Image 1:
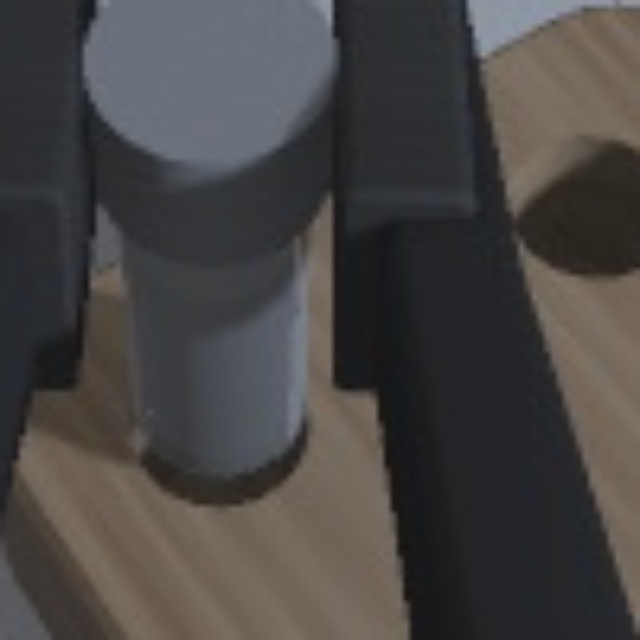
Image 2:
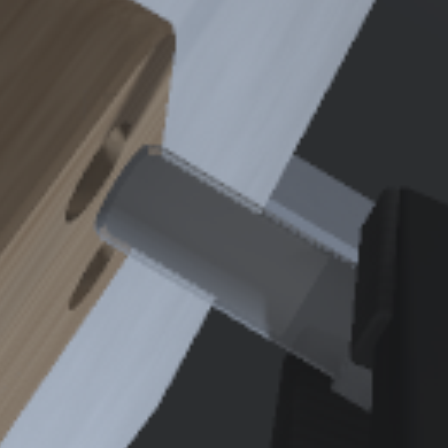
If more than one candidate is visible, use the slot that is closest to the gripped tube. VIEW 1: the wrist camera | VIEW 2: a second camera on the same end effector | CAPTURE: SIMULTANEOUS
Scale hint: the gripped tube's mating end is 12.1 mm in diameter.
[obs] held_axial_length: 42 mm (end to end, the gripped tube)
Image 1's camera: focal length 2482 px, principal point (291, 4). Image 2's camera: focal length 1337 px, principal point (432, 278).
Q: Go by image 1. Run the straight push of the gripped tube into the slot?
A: Yes. It's lined up and straight, so guide it straight in.
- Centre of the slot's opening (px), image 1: (220, 424)
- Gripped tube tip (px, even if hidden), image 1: (219, 405)
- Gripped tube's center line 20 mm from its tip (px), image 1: (215, 258)
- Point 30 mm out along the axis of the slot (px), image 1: (210, 199)
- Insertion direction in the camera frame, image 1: [0.00, 0.60, 0.80]
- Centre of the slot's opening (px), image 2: (98, 172)
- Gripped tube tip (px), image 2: (121, 186)
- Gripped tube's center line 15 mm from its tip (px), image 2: (240, 257)
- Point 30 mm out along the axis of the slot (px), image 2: (334, 312)
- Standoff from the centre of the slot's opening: 3 mm
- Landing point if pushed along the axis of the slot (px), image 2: (97, 172)
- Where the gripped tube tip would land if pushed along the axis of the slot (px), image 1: (220, 424)
